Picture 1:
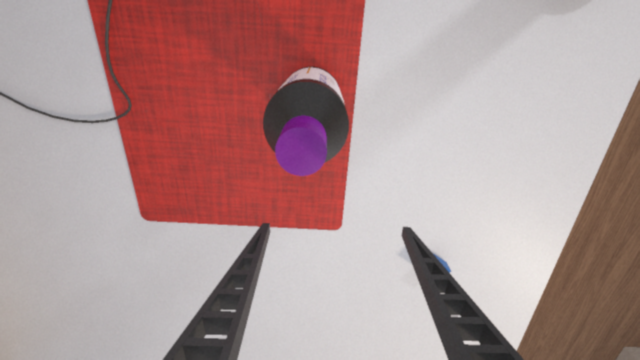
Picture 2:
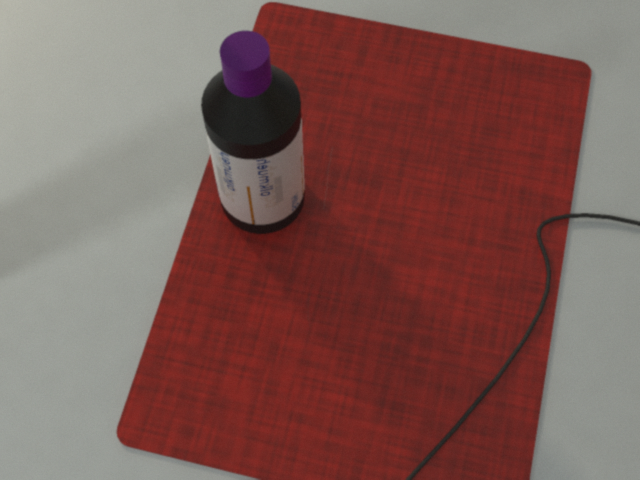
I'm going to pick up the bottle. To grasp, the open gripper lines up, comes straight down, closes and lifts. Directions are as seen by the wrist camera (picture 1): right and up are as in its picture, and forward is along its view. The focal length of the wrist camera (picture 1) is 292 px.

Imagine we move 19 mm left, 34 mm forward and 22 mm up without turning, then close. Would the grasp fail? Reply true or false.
true

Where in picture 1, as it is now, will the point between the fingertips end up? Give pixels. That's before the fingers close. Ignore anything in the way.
(305, 188)

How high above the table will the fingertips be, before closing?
147 mm

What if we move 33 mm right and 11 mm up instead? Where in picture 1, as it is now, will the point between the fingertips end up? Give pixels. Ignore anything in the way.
(394, 210)

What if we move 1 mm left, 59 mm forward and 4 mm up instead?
(330, 210)
